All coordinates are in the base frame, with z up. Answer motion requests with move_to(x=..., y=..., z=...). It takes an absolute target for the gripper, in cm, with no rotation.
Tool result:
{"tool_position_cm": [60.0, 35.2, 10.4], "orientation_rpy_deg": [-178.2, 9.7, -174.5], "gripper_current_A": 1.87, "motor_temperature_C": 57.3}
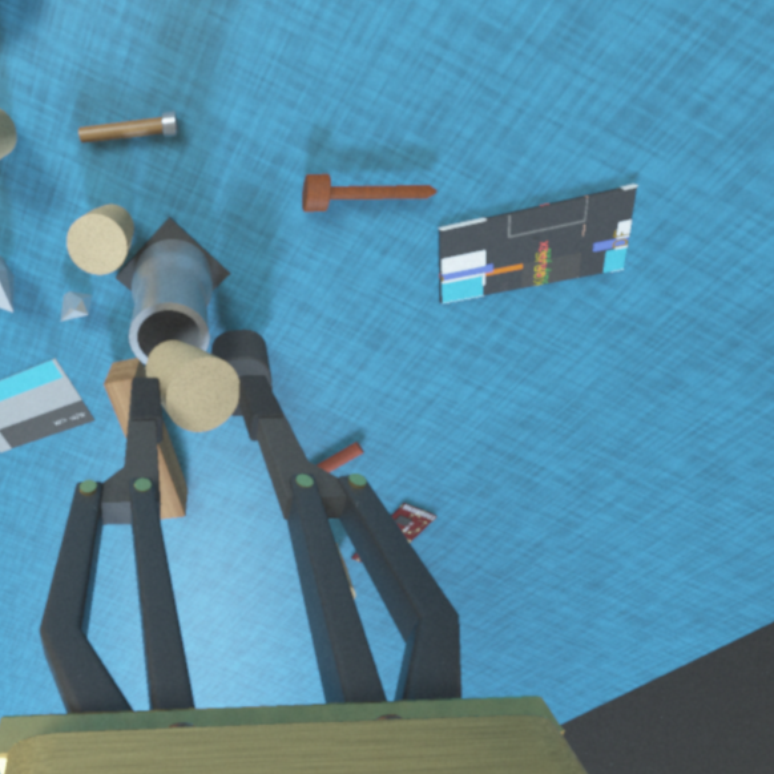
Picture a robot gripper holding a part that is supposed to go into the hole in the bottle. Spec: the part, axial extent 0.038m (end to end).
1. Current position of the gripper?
[60.0, 35.2, 10.4]
